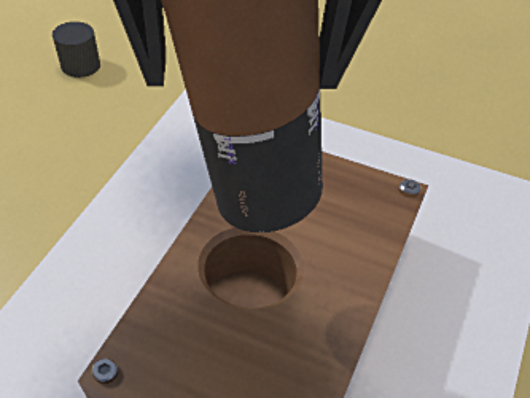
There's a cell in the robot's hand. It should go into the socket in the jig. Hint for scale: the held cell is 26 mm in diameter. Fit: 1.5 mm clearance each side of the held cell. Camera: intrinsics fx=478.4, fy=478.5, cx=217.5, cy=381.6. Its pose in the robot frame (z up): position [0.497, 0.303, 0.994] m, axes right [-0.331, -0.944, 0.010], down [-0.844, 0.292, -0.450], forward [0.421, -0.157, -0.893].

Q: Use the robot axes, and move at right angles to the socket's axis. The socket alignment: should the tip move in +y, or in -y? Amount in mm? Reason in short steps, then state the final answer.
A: Move right ≈ -2.6 mm, along [-0.45, -0.89, 0.00]
Move away from the camera ≈ 3.6 mm, along [0.89, -0.45, 0.00]
y: -2.6 × -0.89 + 3.6 × -0.45 = 0.7 mm
Answer: 0.7 mm +y
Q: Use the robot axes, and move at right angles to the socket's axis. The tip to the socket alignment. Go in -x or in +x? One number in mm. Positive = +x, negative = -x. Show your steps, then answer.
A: Move right ≈ -2.6 mm, along [-0.45, -0.89, 0.00]
Move away from the camera ≈ 3.6 mm, along [0.89, -0.45, 0.00]
x: -2.6 × -0.45 + 3.6 × 0.89 = 4.4 mm
Answer: 4.4
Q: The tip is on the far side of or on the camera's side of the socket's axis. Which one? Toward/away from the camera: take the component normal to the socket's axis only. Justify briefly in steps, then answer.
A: Tip at (268, 194), socket at (250, 265)
Gap along the axis ≈ 31.0 mm
Pushed straight in, it lands at (258, 275)
Its miss has a component of 9.1 px towards the camera
Scale that way ≈ 2.57 px/mm
Offset = 9.1 / 2.57 = 3.5 mm
Answer: camera's side
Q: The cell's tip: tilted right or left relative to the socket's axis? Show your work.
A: Tip at (268, 194)
30 mm back along its center line: (250, 70)
If it were straight, that would be at (285, 67)
The difference has a component of 34.2 px left
At about 5.23 px/mm, that's 34.2 / 5.23 = 6.5 mm
Its top leans asin(6.5 / 30) = 13° that way, so its tip points right
Answer: right
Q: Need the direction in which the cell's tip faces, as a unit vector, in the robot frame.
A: [-0.08, -0.20, -0.98]
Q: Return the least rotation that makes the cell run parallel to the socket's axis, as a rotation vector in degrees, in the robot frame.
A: [12, -5, 0]
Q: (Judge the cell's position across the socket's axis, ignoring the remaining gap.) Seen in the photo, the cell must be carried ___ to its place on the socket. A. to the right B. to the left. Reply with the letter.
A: B
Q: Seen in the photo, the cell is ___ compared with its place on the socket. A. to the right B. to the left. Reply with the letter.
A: A
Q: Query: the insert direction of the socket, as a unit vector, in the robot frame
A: [0.00, 0.00, -1.00]
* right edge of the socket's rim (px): (297, 270)
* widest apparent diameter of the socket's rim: 94 px
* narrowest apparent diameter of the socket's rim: 73 px
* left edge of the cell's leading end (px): (217, 197)
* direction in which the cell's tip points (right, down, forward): [0.21, 0.45, 0.87]
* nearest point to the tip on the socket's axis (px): (259, 182)
